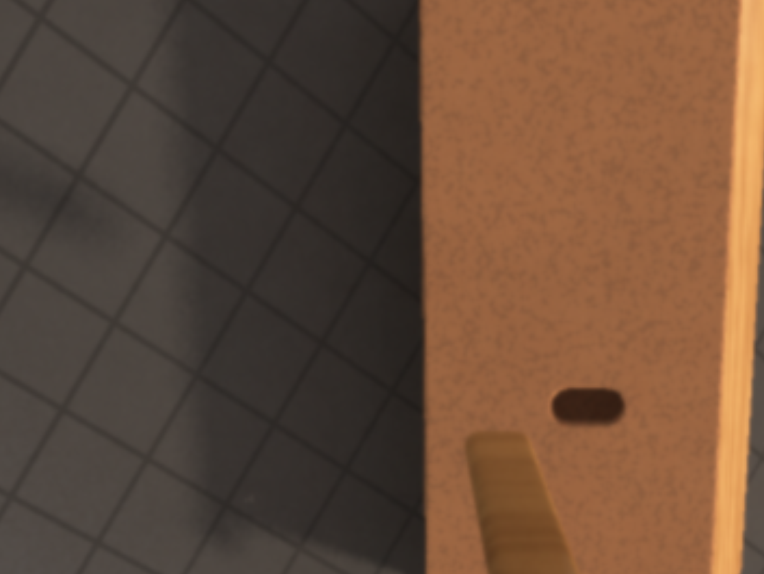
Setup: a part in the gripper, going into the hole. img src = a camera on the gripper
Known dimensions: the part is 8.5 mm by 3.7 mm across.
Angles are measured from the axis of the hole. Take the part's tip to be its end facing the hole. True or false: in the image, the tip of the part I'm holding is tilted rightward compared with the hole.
False
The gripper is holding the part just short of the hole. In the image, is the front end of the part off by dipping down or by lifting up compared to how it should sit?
up
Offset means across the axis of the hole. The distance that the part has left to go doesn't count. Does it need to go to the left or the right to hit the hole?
right
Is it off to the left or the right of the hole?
left
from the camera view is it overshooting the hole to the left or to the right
to the left
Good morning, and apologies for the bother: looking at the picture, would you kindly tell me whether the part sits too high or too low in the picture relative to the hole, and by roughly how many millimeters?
Too low, by 4 mm
